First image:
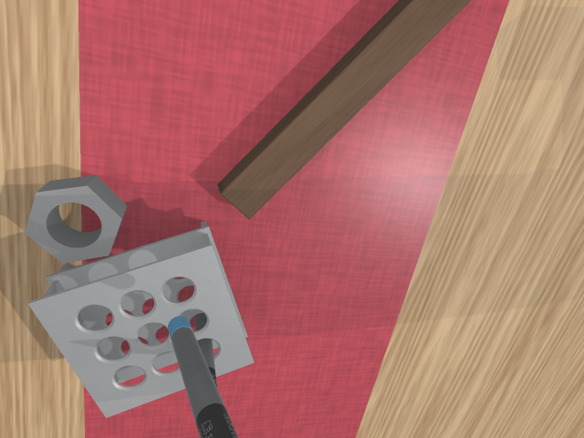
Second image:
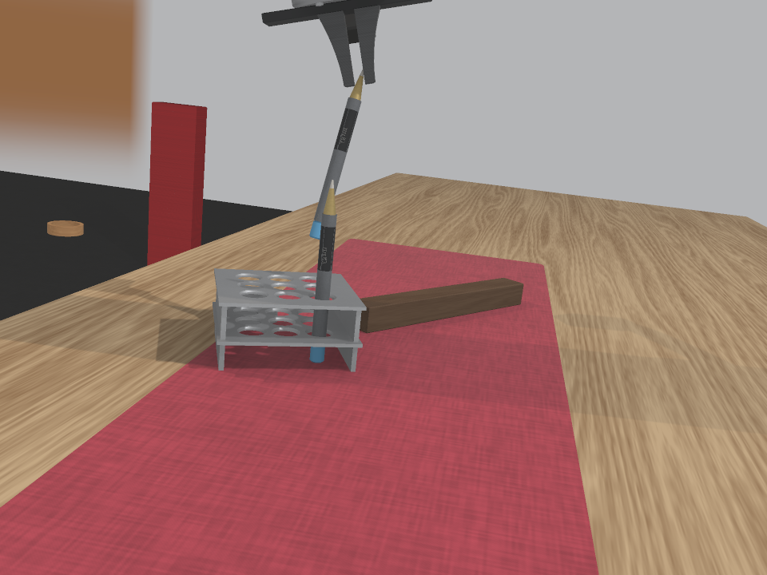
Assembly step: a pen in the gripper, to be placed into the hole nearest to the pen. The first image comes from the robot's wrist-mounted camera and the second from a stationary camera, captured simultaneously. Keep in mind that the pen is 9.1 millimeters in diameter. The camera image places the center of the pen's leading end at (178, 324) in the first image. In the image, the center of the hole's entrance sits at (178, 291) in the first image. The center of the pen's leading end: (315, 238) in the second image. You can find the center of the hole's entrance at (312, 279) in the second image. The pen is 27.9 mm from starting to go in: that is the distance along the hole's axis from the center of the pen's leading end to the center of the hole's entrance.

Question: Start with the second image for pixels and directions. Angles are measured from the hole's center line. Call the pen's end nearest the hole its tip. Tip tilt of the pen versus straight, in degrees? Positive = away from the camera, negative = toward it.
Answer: -9°
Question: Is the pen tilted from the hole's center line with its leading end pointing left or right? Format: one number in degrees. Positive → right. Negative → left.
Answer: -11
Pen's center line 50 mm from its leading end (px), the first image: (204, 396)
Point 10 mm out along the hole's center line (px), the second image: (313, 264)
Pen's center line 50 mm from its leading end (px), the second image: (336, 165)
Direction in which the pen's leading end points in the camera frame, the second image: [-0.28, 0.96, 0.08]
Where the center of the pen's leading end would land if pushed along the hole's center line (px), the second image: (312, 279)
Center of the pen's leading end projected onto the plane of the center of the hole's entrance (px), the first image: (178, 290)
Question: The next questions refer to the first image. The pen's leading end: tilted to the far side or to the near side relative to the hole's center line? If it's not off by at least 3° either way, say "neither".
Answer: Far side
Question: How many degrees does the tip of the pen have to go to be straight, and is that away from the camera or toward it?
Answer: 10°, toward the camera
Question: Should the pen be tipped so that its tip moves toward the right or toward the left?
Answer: Its tip should move toward the right.
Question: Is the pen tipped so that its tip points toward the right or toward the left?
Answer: Its tip points toward the left.
